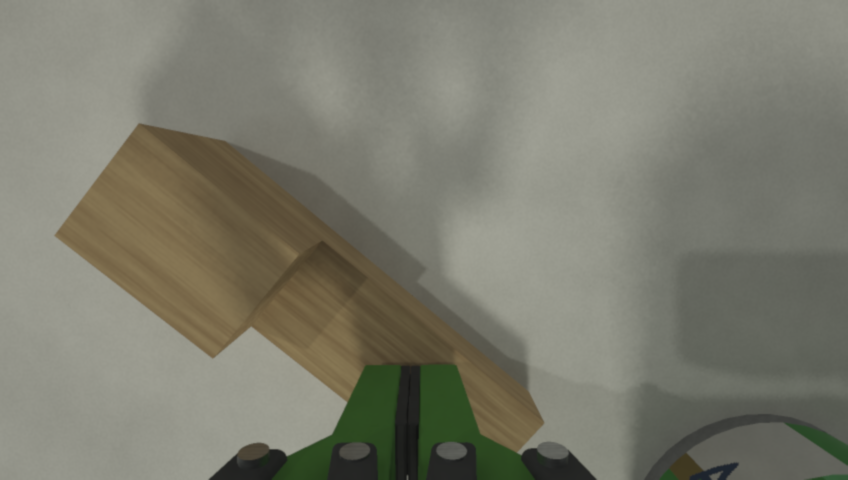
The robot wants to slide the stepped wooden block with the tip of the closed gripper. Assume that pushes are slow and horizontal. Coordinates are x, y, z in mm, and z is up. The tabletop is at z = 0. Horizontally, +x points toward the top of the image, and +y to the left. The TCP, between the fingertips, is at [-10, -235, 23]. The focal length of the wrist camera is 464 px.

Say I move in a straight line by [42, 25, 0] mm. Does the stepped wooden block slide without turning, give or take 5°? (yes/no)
no
